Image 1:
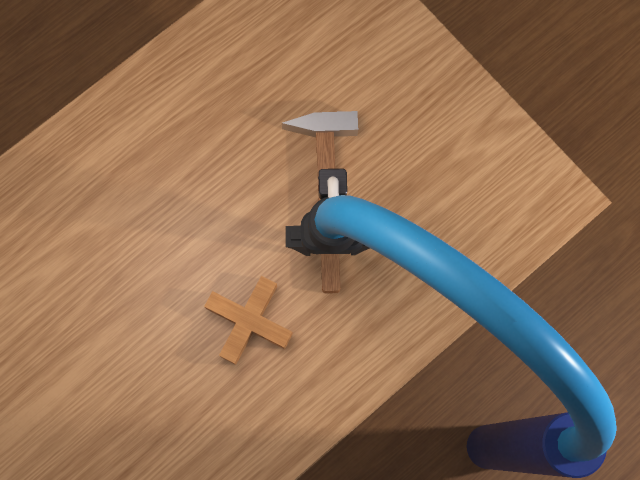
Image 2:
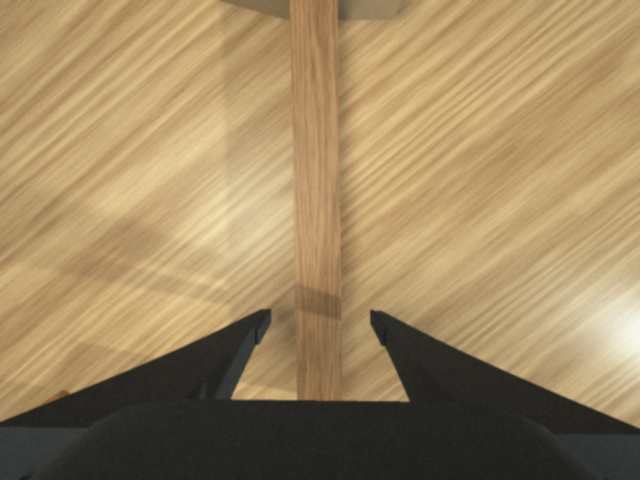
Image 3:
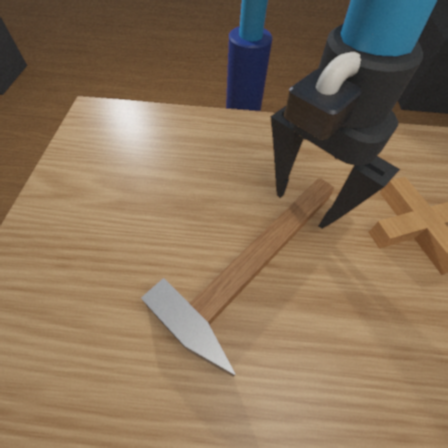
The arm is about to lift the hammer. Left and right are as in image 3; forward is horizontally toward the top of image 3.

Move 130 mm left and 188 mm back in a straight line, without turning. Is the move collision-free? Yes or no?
No
